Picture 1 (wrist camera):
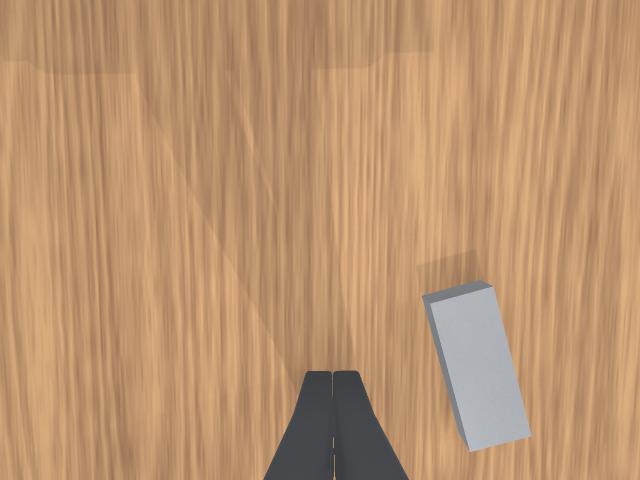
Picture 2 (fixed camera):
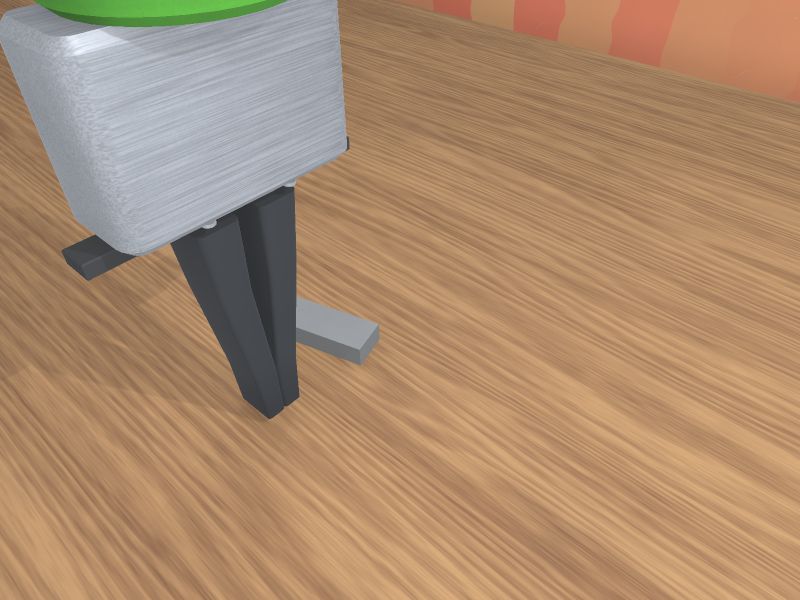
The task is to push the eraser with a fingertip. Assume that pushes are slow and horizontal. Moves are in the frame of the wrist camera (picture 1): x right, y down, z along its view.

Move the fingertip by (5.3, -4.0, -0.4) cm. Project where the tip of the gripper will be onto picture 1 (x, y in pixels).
(490, 284)

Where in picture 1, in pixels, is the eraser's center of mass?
(474, 363)

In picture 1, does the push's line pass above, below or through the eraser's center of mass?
Above it

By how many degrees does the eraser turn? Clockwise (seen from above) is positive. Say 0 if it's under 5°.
50
